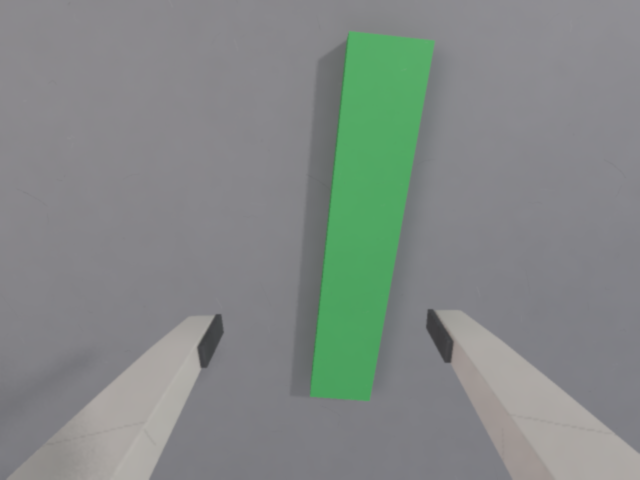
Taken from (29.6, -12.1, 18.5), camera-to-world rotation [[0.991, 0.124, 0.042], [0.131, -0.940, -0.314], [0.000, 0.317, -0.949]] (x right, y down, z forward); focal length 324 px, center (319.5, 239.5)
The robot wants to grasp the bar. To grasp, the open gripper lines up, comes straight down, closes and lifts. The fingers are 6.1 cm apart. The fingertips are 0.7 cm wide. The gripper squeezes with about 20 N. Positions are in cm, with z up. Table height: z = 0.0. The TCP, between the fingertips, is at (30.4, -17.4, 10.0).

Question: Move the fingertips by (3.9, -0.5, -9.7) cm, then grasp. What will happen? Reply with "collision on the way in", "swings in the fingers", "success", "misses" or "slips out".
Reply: collision on the way in

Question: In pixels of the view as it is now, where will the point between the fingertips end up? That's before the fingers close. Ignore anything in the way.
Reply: (385, 244)

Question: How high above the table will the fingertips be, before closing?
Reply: 0.3 cm

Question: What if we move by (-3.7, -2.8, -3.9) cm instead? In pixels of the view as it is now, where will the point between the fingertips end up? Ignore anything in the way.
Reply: (231, 318)

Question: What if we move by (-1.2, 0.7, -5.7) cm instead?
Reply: (298, 236)

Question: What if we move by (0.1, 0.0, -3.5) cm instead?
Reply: (326, 272)

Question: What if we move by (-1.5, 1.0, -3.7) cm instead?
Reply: (289, 242)

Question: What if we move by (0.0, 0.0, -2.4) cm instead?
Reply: (323, 285)

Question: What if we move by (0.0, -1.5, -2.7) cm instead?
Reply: (318, 314)

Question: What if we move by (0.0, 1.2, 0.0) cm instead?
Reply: (330, 284)
